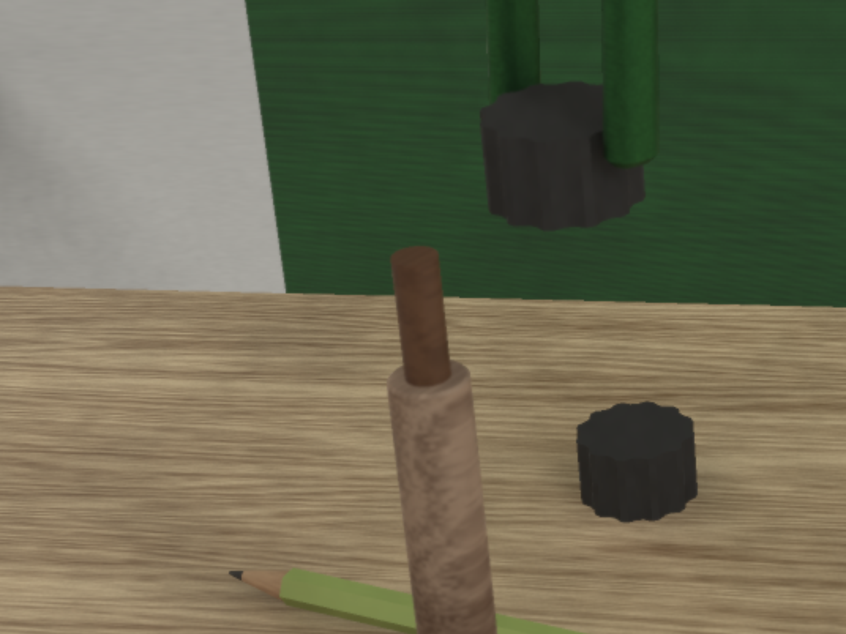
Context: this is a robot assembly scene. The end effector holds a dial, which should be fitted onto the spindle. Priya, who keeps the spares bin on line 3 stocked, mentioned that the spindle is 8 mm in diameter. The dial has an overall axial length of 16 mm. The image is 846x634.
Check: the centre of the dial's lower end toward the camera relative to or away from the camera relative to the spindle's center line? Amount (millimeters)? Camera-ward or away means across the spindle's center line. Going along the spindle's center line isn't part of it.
away, 18.2 mm

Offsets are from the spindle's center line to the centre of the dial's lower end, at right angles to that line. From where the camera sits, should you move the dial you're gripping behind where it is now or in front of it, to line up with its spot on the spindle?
In front

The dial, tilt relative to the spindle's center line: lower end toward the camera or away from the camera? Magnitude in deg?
away, 1.0°

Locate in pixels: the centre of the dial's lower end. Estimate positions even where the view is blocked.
(566, 197)

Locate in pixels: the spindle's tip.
(414, 256)

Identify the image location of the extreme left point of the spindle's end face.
(390, 258)

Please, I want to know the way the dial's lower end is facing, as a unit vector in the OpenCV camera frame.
[0.07, 0.91, 0.40]

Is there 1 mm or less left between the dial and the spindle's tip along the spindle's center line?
yes

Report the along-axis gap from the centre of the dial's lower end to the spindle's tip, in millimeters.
0.4 mm

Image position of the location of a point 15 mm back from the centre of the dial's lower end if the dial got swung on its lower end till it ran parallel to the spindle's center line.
(559, 117)

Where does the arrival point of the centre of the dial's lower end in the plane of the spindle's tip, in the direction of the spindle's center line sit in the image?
(566, 198)
